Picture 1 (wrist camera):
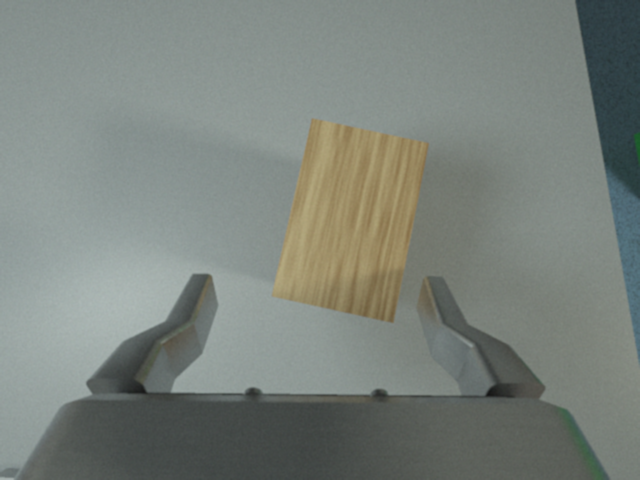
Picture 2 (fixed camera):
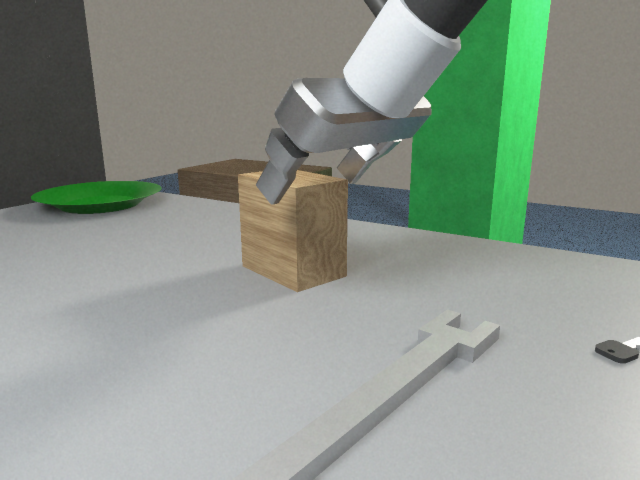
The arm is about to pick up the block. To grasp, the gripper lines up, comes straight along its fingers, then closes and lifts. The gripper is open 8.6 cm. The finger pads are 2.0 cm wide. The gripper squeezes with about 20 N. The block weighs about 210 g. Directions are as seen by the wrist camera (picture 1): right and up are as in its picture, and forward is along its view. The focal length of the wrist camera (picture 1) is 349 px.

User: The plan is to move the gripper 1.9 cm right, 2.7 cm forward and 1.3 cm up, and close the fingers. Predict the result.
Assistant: It's held firmly, and lifts cleanly.
